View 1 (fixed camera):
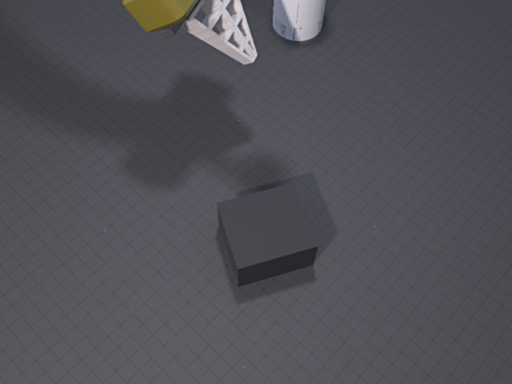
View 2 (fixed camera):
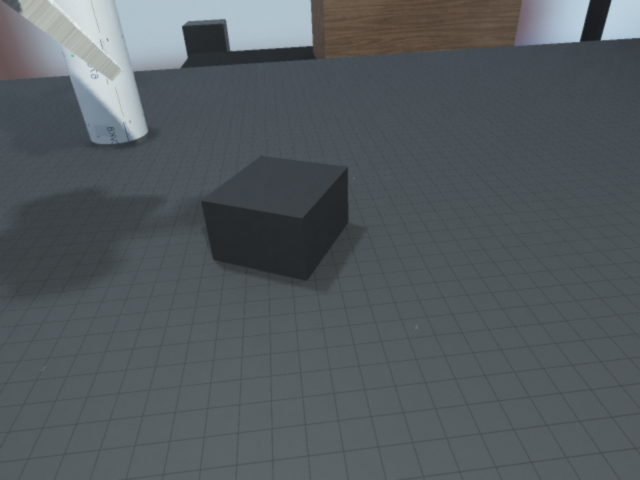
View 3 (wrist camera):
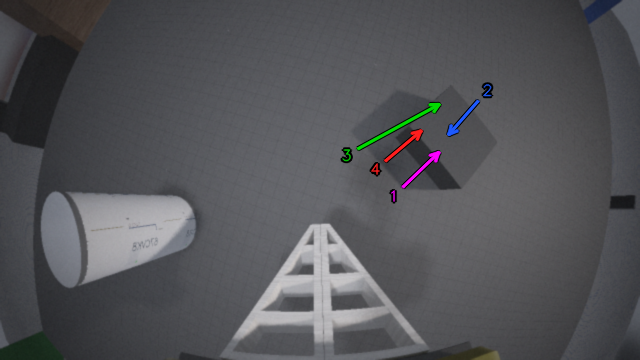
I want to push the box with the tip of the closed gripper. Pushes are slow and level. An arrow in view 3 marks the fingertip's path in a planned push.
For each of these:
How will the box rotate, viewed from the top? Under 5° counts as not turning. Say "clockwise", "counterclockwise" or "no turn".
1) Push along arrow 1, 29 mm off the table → no turn
